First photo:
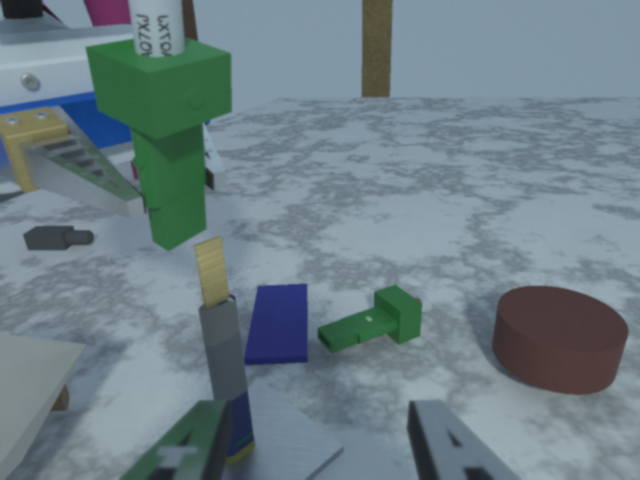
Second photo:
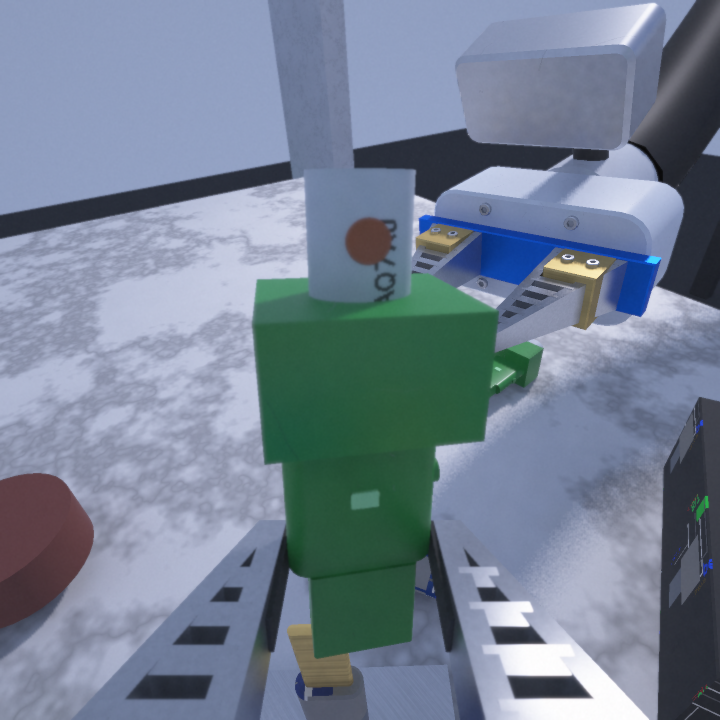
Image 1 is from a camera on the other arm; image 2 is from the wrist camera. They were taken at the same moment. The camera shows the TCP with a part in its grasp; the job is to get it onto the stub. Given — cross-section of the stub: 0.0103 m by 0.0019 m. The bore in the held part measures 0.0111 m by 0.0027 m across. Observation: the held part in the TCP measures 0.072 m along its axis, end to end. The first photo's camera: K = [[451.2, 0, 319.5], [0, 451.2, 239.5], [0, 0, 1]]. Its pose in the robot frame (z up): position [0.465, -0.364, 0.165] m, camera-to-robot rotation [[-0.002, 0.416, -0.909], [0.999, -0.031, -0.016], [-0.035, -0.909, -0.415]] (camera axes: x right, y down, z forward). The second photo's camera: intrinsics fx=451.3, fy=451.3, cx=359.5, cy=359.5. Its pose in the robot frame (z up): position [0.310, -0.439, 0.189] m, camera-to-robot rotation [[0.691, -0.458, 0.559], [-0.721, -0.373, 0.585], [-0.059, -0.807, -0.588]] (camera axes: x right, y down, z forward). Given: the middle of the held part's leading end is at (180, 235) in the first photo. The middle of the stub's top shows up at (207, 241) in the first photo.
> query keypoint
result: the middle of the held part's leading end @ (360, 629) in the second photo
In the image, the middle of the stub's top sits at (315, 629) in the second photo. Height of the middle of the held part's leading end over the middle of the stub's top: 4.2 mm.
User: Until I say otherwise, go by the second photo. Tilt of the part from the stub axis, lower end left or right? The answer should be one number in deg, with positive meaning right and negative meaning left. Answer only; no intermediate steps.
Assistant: -7

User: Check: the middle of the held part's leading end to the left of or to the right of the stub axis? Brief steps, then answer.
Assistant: Lower end at (360, 629), stub at (315, 629)
Gap along the axis ≈ 4.2 mm
Pushed straight on, it lands at (361, 640)
Its miss has a component of 43.1 px right
Scale that way ≈ 5.76 px/mm
Offset = 43.1 / 5.76 = 7.5 mm
=> Right

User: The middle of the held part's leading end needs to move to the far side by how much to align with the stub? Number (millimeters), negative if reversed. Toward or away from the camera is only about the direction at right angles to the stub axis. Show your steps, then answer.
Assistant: The second photo: lower end at (360, 629), stub at (315, 629)
The first photo: lower end at (180, 235), stub at (207, 241)
Let g be the gap along the axis, d the offset away from the second photo's camera, and s the offset to the right in the second photo
s ≈ 7.5 mm
In the second photo it looks -2.5 mm out along the axis: 0.42 g + 0.91 d - 0.09 s = -2.5
In the first photo it looks 3.1 mm out along the axis: 0.92 g - 0.3 d - 0.26 s = 3.1
Solving: g = 4.2 mm, d = -3.9 mm
=> 3.9

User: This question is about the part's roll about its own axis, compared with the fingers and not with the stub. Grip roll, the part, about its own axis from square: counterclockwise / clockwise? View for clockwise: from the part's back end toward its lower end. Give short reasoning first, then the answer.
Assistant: Across its lower end, its midline runs from (312, 638) to (406, 621)
Square in the fingers, that would run from (312, 629) to (407, 629)
So it's rolled about 11° counterclockwise
=> Counterclockwise

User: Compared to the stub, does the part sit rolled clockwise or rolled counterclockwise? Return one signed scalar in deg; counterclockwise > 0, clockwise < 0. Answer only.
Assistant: 11

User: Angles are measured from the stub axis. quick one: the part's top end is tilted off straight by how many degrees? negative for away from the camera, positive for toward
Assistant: -14°

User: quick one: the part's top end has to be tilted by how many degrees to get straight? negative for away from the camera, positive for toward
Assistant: +14°
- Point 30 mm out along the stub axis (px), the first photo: (194, 152)
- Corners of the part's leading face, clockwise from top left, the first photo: (151, 241), (191, 219), (207, 229), (168, 252)
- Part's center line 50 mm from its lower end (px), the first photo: (164, 81)
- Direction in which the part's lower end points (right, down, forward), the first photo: [-0.10, 0.79, 0.61]
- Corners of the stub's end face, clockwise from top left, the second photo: (288, 624), (343, 622), (343, 634), (286, 636)
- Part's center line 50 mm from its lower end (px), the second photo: (360, 351)
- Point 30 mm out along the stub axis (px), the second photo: (290, 531)
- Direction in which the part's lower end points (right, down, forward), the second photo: [0.00, 0.93, 0.36]
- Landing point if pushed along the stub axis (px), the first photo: (182, 247)

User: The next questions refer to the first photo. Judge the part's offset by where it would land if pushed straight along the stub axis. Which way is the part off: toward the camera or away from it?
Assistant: Toward the camera, 1.7 mm.

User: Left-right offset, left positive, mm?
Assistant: 8.3 mm

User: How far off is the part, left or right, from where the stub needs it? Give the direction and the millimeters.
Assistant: 8.3 mm left
